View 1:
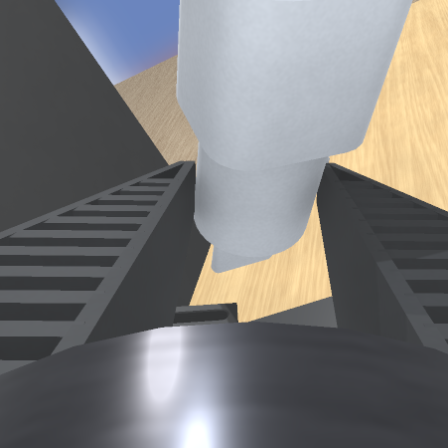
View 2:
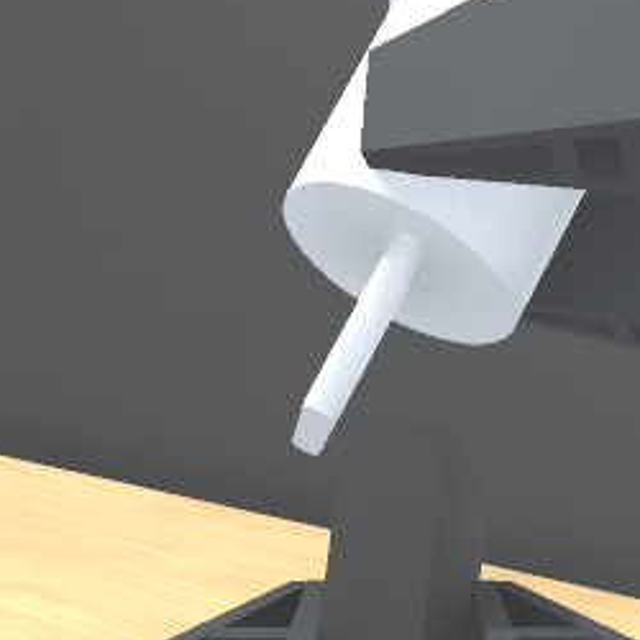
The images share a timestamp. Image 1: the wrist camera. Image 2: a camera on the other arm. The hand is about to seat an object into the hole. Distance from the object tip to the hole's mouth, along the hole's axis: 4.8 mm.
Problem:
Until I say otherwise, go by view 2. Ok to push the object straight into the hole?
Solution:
Not yet. Tilt the object's tail end 20.3° left and 2.2° towards the camera, pivoting on its tip. Turn it 20.9° clockwise, as seen from its tail end. Move the object 10.3 mm right and 16.3 mm towards the camera. Then push it straight in.
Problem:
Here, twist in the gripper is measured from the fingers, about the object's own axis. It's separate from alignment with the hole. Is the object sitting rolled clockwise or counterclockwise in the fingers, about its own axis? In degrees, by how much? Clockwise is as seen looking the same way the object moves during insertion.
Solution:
Counterclockwise, 24.6°
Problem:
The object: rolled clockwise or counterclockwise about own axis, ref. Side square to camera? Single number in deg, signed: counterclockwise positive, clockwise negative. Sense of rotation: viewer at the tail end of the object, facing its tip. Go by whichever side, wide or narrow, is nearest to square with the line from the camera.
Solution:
-2.2
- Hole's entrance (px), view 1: (191, 316)
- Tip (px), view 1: (242, 261)
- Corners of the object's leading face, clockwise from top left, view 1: (211, 265), (267, 249), (272, 257), (215, 274)
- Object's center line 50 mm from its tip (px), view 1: (271, 103)
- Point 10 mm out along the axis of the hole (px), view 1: (187, 281)
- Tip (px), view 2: (310, 432)
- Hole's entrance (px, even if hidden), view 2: (424, 456)
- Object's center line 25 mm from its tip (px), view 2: (427, 215)
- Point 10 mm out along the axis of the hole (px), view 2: (437, 341)
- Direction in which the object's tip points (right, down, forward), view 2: [-0.45, 0.88, -0.16]
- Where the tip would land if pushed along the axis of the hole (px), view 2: (304, 481)
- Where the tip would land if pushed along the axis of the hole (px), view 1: (242, 276)
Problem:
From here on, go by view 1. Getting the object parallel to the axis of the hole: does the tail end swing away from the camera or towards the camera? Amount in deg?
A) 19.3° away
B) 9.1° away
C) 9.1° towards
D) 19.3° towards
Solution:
A
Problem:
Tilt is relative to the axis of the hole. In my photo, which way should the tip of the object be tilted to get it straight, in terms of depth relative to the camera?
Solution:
Toward the camera
